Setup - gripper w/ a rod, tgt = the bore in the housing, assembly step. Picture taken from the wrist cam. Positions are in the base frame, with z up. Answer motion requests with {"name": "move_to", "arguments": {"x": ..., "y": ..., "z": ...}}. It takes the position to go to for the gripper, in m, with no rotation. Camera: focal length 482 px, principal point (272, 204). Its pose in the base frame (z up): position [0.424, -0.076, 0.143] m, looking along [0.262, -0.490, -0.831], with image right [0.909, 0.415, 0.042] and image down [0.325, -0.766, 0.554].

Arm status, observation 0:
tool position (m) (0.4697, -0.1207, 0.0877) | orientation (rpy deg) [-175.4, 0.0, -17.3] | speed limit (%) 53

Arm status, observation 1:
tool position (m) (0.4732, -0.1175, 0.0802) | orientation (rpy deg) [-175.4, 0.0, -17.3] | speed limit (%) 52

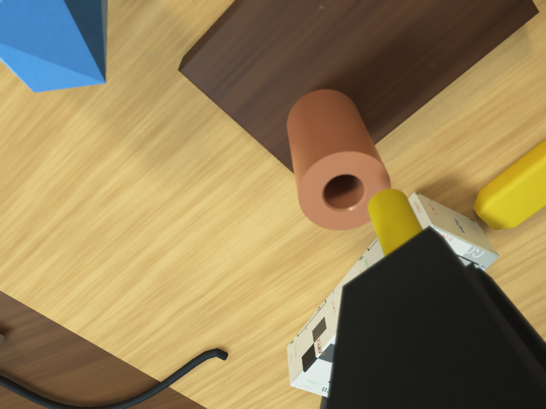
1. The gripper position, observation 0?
(0.4697, -0.1207, 0.0877)

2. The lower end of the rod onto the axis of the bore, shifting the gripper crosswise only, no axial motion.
{"name": "move_to", "arguments": {"x": 0.4665, "y": -0.1221, "z": 0.0802}}
